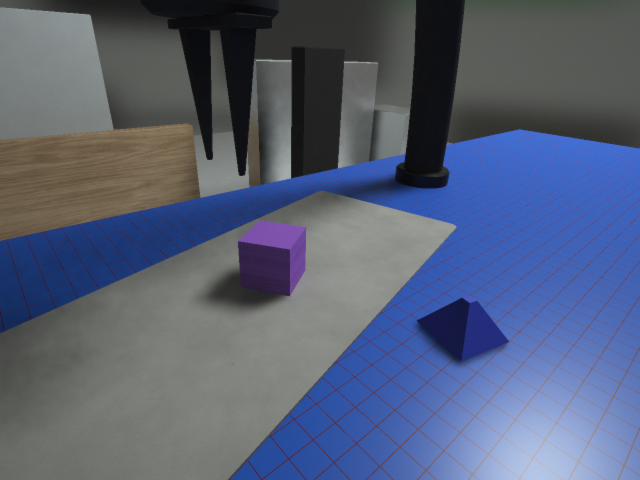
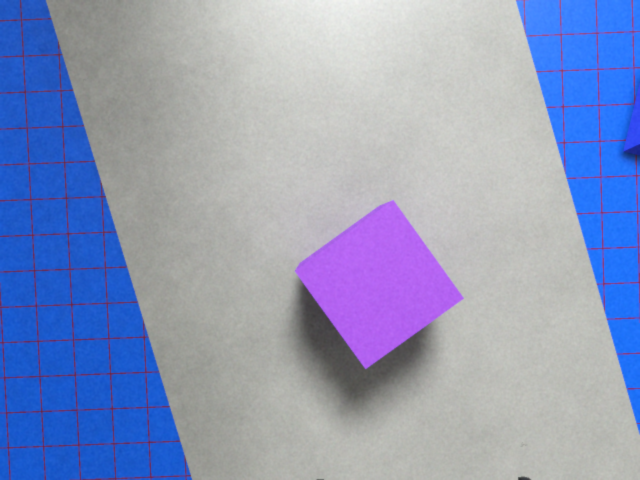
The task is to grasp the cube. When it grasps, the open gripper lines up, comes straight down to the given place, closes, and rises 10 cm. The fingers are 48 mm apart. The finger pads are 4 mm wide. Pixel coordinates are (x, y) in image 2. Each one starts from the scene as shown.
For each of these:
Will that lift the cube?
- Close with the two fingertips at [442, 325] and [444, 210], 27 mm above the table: No.
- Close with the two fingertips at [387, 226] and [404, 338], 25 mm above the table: No.
